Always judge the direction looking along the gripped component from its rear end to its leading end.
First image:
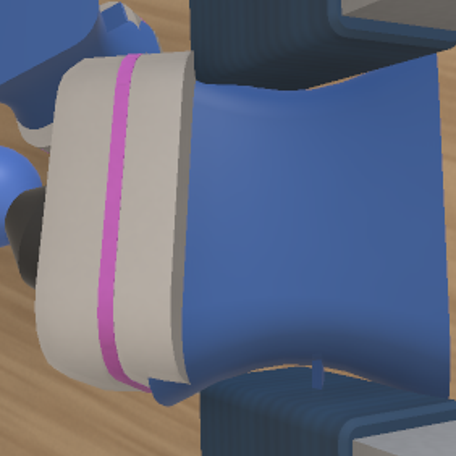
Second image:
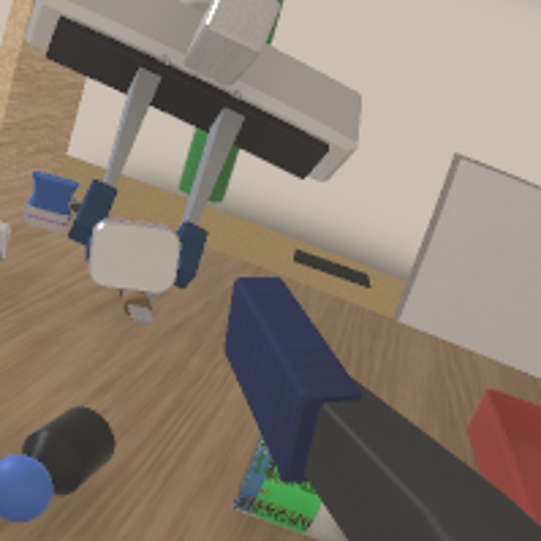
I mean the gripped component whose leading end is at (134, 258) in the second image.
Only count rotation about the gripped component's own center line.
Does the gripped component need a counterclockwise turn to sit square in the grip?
Yes

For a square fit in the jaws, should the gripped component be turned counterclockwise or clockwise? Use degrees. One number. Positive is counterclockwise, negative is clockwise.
17.6
